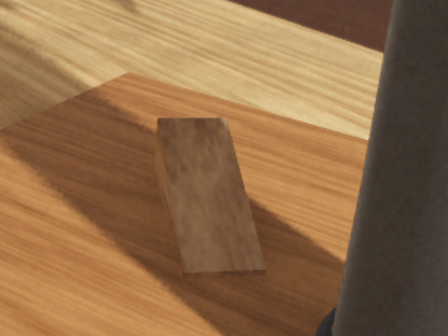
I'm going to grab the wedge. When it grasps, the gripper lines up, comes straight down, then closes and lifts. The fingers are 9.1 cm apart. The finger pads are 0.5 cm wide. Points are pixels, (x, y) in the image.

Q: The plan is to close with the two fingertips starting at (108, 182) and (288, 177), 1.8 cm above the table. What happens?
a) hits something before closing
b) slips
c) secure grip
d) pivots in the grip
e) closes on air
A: c
